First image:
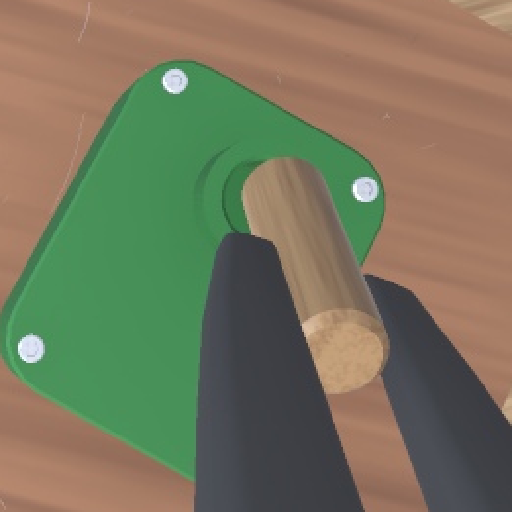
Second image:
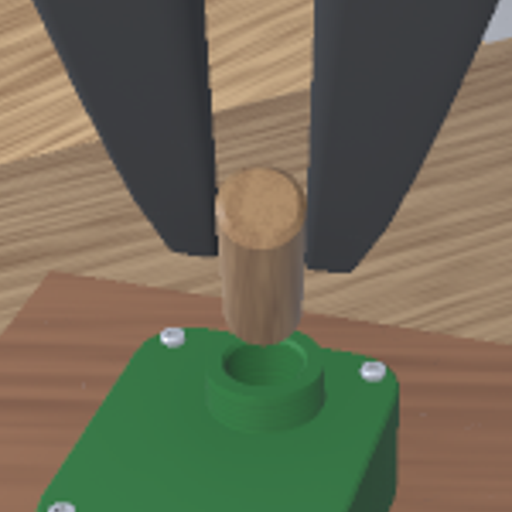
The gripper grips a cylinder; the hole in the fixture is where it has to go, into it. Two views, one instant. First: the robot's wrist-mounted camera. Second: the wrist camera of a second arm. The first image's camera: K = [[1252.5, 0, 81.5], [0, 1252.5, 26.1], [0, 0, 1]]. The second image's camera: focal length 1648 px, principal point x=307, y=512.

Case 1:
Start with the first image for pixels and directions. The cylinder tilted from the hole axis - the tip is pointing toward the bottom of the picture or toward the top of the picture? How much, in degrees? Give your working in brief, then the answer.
Tip at x=282, y=189
30 mm back along its center line: x=321, y=304
If it were straight, that would be at x=349, y=172
The difference has a component of 122.4 px toward the bottom of the picture
At about 7.81 px/mm, that's 122.4 / 7.81 = 15.7 mm
Its rear end leans asin(15.7 / 30) = 32° that way, so its tip points toward the top of the picture
=> 32 deg up

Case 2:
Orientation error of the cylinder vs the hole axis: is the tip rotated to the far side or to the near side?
Far side

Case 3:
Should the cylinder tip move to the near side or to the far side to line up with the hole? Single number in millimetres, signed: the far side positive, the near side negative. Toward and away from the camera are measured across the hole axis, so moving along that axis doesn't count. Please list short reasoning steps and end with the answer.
The first image: tip at x=282, y=189, hole at x=265, y=200
The second image: tip at x=263, y=311, hole at x=264, y=360
Let g be the gap along the axis, d the offset away from the first image's camera, and s the offset downward in the first image
s ≈ -0.9 mm
In the first image it looks 3.0 mm out along the axis: 0.28 g + 0.96 d + 0.01 s = 3.0
In the second image it looks 8.0 mm out along the axis: 0.81 g + 0.23 d - 0.54 s = 8.0
Solving: g = 9.1 mm, d = 0.5 mm
=> -0.5
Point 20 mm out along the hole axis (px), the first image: x=302, y=191
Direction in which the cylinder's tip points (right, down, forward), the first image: [-0.02, -0.38, 0.92]
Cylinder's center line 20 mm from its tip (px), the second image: x=262, y=263
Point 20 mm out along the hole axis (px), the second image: x=260, y=258
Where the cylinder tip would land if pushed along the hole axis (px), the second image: x=264, y=356
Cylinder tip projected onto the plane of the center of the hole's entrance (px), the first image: x=266, y=194

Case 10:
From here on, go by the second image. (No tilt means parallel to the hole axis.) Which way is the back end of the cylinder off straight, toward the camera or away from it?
Toward the camera, by 35°.
